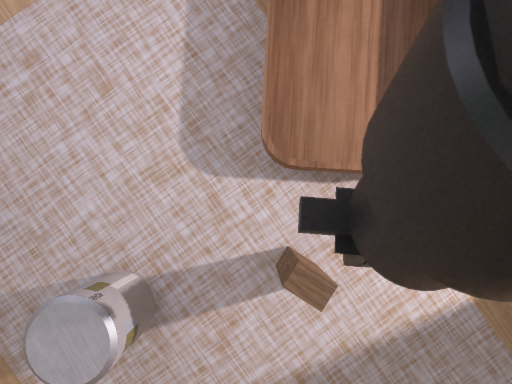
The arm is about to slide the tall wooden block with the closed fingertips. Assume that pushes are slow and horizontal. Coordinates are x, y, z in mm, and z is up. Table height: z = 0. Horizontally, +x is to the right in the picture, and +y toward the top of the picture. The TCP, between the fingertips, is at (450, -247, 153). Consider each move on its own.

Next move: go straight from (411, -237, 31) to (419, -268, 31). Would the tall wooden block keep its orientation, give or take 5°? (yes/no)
no

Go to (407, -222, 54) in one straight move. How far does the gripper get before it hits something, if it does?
All the way

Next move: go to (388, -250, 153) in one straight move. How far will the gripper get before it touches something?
All the way
